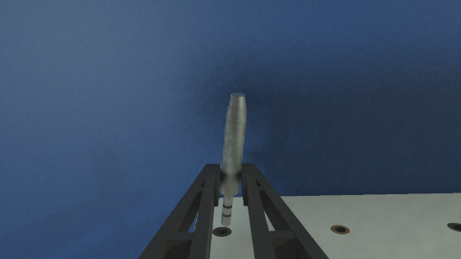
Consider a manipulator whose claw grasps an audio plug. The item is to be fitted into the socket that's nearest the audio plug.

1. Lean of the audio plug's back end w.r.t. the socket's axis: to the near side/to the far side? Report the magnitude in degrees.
11 degrees to the near side
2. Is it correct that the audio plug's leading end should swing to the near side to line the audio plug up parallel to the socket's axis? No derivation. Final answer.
Yes
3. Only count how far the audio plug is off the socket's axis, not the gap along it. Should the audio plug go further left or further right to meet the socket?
left
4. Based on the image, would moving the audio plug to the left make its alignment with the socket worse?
No
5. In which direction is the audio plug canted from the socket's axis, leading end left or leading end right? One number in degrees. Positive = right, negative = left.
-6
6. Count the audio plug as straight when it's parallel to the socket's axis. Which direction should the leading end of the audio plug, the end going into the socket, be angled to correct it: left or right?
right
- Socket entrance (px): (221, 231)
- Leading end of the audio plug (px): (225, 224)
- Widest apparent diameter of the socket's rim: 11 px
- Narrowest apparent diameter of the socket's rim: 6 px
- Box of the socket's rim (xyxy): [216, 228, 227, 234]
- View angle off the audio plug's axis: 53 degrees
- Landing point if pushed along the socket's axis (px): (225, 231)
